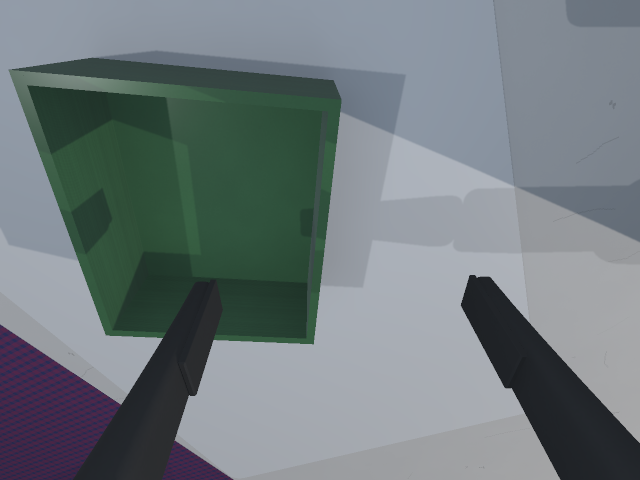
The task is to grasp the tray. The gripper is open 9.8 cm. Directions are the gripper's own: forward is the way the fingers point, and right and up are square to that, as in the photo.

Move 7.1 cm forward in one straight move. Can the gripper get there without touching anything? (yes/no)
no

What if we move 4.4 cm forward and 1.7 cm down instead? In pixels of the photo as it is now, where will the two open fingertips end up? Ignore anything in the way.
(243, 263) and (426, 260)

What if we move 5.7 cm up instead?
(189, 152) and (506, 149)
